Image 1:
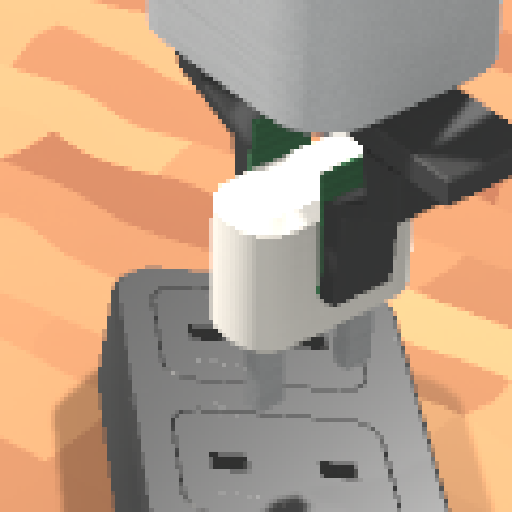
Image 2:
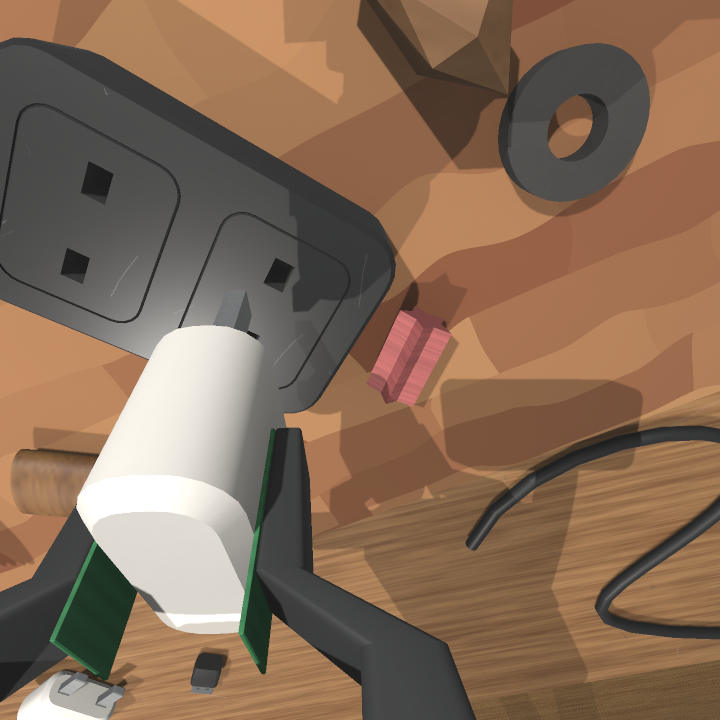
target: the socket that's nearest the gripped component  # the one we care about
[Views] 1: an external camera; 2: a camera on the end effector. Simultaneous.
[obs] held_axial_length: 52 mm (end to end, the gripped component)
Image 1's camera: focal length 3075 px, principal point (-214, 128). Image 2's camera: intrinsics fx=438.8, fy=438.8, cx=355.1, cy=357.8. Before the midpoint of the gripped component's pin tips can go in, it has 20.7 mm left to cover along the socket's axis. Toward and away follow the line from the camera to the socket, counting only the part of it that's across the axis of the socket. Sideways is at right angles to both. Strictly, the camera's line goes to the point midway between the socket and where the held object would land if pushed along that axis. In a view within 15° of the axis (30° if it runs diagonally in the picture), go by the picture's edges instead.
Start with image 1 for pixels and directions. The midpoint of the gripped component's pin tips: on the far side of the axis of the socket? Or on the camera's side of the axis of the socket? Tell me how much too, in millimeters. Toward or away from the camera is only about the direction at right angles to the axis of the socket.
0 mm
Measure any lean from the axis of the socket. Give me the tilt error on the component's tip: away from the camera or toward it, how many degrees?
Away from the camera, 6°
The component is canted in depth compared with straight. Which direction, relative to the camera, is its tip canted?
Away from the camera
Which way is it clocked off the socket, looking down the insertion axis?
Counterclockwise
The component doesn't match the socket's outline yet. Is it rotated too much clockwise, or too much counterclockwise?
It's rotated too much counterclockwise.
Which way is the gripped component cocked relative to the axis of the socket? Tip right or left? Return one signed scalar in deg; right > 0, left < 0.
8
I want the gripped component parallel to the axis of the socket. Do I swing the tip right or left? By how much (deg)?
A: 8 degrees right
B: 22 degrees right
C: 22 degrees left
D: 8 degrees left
D
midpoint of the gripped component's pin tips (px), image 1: (308, 382)
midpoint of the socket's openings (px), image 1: (284, 466)
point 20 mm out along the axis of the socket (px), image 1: (301, 385)
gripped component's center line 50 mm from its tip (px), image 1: (314, 177)
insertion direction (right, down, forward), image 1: [-0.08, 0.85, 0.52]
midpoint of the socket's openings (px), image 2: (261, 310)
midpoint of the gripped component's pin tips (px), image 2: (249, 344)
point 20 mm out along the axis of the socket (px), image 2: (248, 346)
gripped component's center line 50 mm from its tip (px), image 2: (190, 572)
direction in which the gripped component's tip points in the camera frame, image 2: [-0.02, -0.64, 0.77]
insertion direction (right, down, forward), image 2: [-0.04, -0.50, 0.86]
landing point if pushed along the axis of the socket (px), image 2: (263, 306)
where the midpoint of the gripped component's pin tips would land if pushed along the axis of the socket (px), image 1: (290, 466)
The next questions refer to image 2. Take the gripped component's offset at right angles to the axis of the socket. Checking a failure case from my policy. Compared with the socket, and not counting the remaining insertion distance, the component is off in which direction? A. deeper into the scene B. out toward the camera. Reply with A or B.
B
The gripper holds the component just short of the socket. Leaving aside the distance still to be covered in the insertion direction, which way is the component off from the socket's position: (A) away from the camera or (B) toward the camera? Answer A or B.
B
